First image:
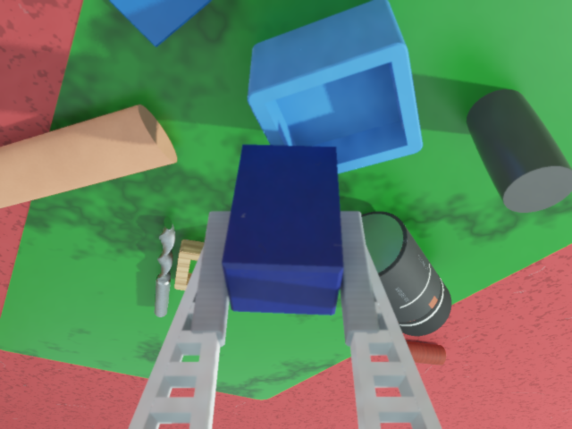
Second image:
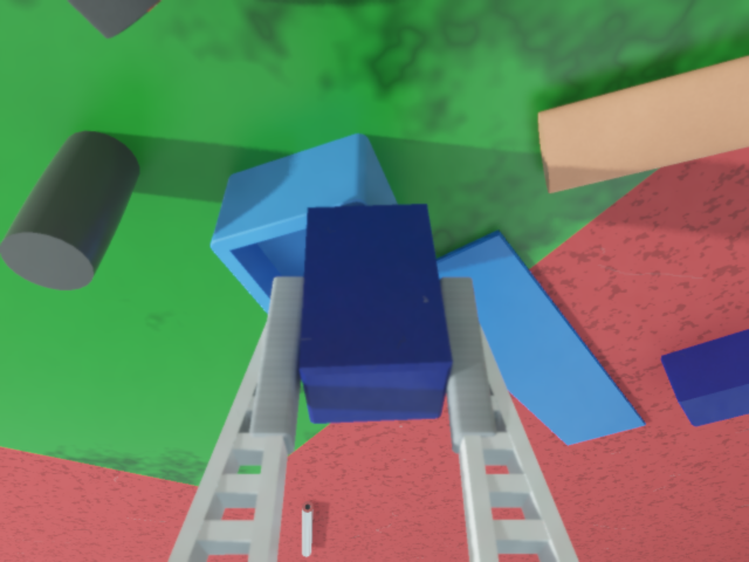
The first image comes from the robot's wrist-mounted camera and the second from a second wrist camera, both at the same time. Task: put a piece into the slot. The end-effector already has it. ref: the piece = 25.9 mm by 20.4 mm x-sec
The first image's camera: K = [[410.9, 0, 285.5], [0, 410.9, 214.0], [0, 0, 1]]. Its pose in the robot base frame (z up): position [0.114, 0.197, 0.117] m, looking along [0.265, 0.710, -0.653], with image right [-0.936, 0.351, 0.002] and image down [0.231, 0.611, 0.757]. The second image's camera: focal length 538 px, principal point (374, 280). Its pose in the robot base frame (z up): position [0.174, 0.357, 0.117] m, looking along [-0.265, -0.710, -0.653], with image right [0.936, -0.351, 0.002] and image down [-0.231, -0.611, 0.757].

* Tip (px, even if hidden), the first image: (289, 170)
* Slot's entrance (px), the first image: (339, 125)
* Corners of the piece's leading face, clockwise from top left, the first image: (246, 144), (332, 147), (327, 193), (250, 191)
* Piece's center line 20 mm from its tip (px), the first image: (286, 222)
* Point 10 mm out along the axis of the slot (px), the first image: (342, 149)
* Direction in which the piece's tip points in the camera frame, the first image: [0.04, -0.75, 0.66]
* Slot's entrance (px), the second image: (314, 269)
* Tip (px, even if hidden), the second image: (367, 235)
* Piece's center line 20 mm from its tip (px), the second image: (371, 304)
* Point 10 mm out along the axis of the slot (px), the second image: (311, 300)
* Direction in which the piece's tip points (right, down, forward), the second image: [-0.05, -0.77, 0.64]
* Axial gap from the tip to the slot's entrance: 2.5 mm
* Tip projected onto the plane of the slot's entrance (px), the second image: (367, 228)
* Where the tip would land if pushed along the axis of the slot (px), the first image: (289, 164)
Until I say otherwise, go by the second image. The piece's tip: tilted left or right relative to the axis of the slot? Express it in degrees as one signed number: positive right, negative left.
-3
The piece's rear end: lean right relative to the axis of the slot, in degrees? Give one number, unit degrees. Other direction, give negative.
3
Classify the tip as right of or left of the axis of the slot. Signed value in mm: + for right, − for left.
12.4
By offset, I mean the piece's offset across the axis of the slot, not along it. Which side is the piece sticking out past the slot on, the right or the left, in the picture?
right
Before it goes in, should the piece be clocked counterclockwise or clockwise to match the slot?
counterclockwise
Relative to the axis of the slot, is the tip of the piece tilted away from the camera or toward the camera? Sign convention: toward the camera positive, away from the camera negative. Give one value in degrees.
1
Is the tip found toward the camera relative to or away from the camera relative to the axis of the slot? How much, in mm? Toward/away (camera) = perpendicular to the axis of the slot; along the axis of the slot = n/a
15.6 mm toward
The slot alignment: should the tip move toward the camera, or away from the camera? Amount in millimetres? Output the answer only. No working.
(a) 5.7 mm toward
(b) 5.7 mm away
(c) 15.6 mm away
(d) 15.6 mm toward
c
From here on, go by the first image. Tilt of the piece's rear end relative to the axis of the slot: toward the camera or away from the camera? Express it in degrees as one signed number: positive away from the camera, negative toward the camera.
-1
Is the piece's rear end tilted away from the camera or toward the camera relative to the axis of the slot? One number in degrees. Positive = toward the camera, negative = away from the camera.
1
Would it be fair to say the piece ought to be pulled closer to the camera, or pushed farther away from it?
pulled
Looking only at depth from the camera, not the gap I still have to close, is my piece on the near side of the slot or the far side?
It's on the far side.
